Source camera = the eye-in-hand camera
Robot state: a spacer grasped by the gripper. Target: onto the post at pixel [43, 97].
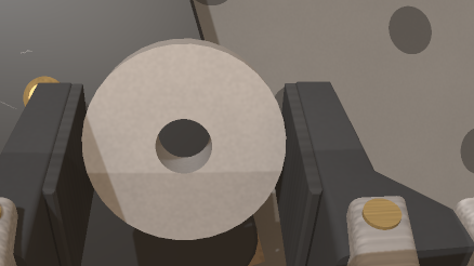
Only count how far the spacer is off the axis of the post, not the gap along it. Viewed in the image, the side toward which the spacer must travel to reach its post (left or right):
Left
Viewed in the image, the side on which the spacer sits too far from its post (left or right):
Right
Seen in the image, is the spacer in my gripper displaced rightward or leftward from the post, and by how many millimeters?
Rightward, 24.4 mm
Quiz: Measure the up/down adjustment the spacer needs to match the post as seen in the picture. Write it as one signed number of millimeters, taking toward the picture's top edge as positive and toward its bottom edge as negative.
+6.1 mm
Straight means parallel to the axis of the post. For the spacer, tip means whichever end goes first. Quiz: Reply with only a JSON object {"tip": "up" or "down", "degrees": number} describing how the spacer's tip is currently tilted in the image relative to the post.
{"tip": "up", "degrees": 15}
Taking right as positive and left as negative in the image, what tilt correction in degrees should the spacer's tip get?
-4°
